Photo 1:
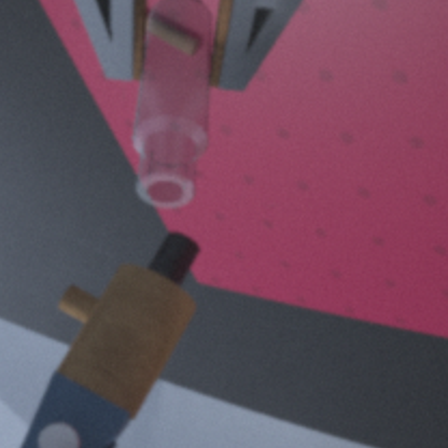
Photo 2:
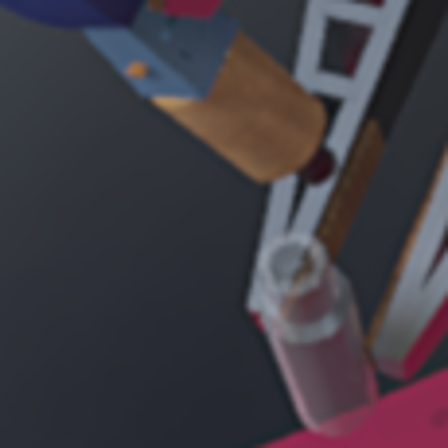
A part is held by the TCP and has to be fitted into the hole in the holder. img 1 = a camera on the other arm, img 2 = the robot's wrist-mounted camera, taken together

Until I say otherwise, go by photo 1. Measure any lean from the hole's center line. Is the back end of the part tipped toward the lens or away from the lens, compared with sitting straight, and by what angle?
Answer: Away from the lens, 10°
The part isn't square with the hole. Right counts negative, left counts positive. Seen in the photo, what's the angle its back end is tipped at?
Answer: 24°
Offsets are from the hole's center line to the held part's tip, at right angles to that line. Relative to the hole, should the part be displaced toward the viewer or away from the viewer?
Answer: Away from the viewer
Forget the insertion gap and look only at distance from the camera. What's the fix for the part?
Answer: Move it away from the camera.
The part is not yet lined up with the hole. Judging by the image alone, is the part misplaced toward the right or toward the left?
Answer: Toward the right
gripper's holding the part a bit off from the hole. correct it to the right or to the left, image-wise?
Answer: to the left
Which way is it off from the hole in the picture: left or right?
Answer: Right
